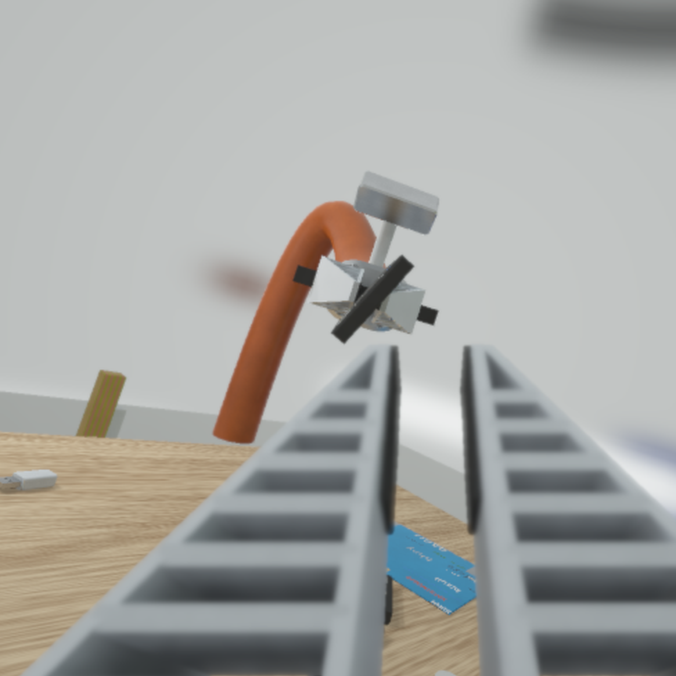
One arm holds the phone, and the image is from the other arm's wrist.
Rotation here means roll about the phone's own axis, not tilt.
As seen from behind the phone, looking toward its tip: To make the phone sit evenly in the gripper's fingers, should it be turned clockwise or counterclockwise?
clockwise

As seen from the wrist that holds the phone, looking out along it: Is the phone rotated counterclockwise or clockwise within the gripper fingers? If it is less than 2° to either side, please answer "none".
counterclockwise

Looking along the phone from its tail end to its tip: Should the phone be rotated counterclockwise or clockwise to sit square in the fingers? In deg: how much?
24° clockwise

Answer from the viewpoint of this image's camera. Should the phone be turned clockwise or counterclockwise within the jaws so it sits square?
counterclockwise
